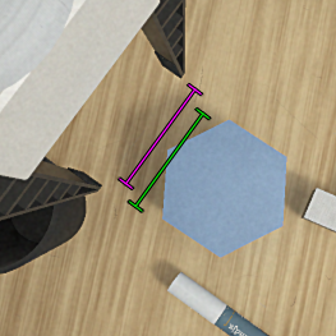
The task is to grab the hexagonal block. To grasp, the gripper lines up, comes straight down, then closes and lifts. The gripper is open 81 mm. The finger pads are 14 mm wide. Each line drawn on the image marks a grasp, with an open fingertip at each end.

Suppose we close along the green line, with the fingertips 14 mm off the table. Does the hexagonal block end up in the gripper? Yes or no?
No
